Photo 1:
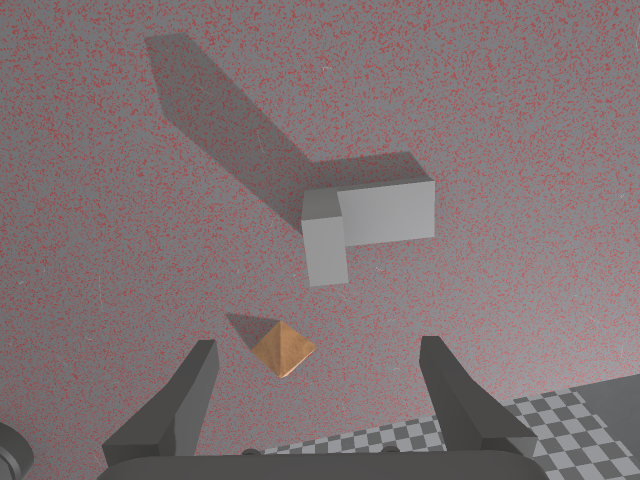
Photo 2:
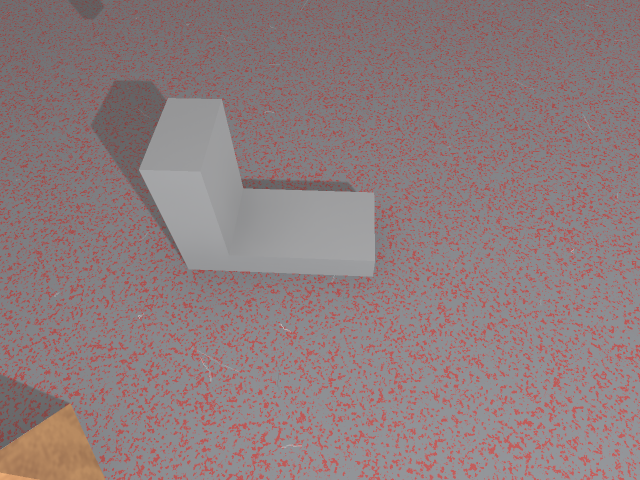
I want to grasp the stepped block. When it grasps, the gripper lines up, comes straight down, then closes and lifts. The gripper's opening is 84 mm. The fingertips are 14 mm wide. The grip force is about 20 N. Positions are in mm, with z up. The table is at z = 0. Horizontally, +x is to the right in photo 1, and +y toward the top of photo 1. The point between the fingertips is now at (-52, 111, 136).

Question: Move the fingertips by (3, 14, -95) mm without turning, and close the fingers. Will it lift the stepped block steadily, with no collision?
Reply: Yes

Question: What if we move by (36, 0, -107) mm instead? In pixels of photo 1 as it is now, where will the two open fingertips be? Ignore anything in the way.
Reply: (309, 251) and (431, 249)

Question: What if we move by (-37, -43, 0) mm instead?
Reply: (147, 431) and (331, 427)

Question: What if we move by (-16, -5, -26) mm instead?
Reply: (200, 326) and (372, 323)

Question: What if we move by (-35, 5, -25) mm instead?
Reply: (156, 309) and (334, 306)

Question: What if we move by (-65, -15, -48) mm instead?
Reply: (123, 319) and (276, 316)

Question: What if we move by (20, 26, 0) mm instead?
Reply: (263, 297) and (479, 293)

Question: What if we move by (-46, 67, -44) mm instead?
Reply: (127, 170) and (310, 167)

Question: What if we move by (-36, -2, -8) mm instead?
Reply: (140, 345) and (333, 342)
